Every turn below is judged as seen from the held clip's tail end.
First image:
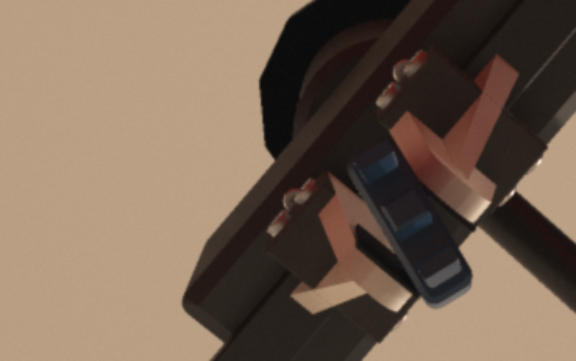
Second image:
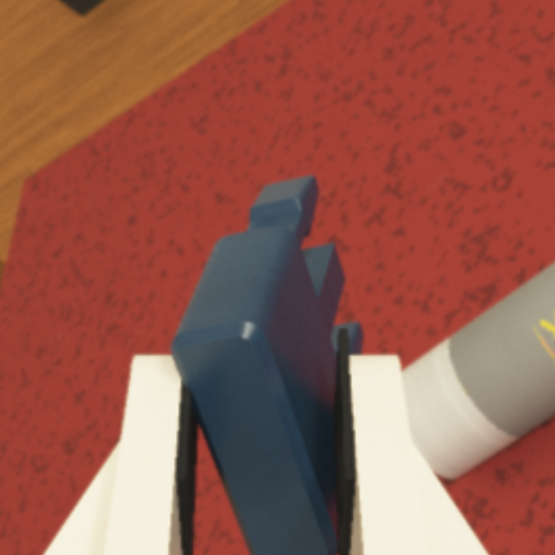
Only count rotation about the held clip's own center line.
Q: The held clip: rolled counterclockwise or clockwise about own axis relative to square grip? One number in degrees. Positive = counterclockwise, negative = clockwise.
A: 17
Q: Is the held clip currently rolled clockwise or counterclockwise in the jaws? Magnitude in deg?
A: counterclockwise, 17°
